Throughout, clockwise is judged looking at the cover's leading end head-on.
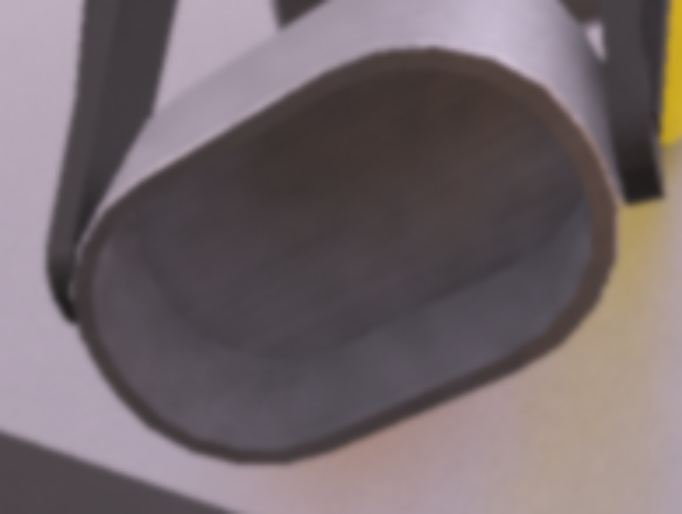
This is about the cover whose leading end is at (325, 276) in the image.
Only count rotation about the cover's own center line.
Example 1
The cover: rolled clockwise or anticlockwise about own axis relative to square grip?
anticlockwise
